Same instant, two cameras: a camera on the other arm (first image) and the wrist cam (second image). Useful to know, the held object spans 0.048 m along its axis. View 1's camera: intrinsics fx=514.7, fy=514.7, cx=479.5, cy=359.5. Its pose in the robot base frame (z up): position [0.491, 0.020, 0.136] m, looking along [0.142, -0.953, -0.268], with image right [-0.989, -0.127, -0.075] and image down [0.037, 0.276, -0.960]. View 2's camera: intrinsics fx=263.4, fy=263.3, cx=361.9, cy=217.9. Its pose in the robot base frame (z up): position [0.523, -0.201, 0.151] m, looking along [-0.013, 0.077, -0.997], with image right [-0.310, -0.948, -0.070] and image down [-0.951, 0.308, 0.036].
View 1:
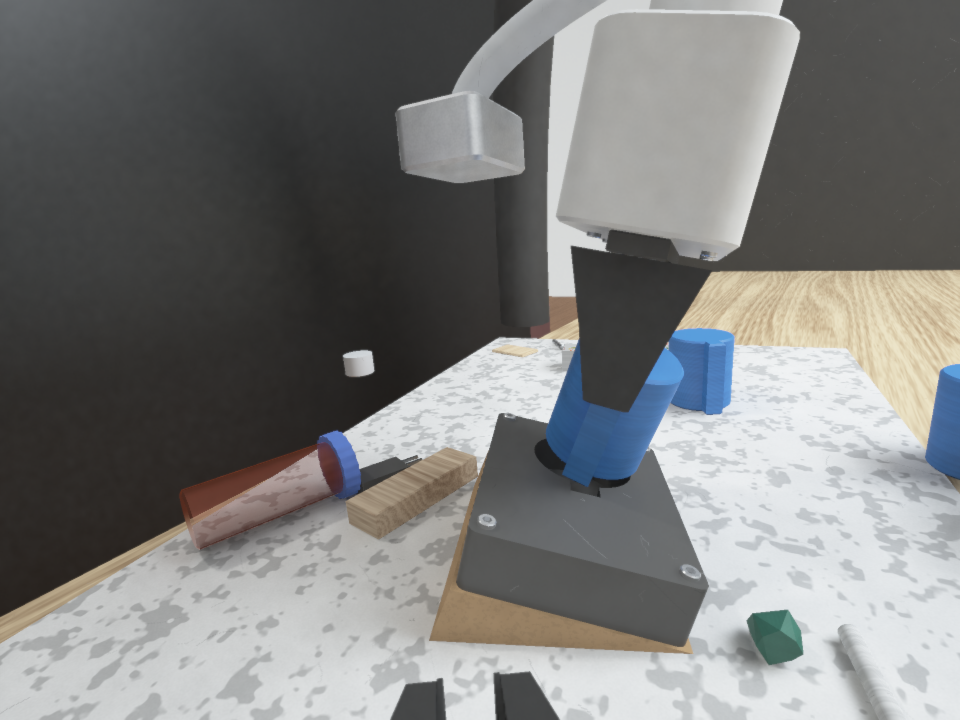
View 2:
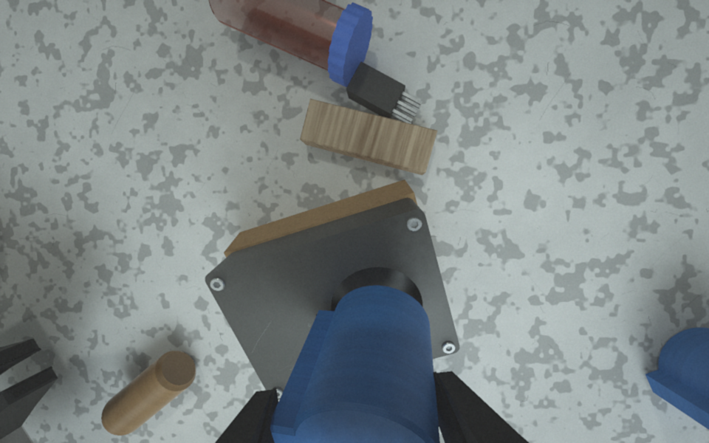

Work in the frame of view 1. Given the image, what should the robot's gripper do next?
Tilt the held object's tail end 6 deg to the left and 11 deg further from the camera, pivoting on its leading end. Turn it 15 deg anticlockwise, as seen from its tail end. Move the held object 2.2 mm to the left and 1.1 mm nearer to the camera. Then guide it straight in.
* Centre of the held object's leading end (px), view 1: (591, 447)
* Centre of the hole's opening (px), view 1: (582, 460)
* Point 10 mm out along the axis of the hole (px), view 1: (587, 439)
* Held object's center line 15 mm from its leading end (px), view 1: (603, 419)
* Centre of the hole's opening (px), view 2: (376, 308)
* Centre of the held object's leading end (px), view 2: (381, 322)
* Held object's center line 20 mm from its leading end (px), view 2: (375, 363)
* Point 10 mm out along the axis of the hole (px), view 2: (378, 323)
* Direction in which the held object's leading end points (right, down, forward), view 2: [0.16, -0.40, 0.90]
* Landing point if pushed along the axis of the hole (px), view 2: (379, 312)
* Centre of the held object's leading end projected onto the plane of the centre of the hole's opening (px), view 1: (587, 461)

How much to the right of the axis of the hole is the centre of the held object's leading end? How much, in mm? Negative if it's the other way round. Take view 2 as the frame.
1.1

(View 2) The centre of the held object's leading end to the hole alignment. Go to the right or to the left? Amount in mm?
1.1 mm left

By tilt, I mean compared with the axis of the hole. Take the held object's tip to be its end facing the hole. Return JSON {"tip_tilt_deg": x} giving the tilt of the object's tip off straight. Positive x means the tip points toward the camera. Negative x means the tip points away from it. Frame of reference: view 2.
{"tip_tilt_deg": 6}

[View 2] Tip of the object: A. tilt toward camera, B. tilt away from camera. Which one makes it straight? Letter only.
B
